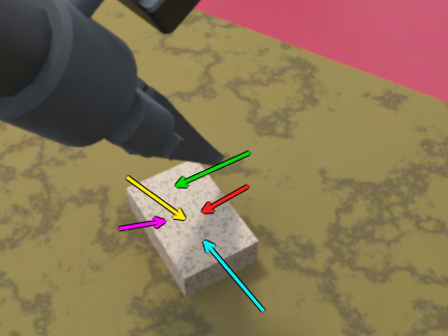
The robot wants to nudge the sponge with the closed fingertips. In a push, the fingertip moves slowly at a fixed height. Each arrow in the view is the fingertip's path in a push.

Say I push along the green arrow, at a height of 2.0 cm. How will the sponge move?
It slides, and turns counterclockwise by about 30° (seen from above).

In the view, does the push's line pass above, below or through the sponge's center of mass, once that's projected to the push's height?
Above it

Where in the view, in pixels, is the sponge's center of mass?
(191, 223)

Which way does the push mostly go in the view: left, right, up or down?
left

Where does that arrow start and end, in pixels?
From (248, 153) to (177, 185)
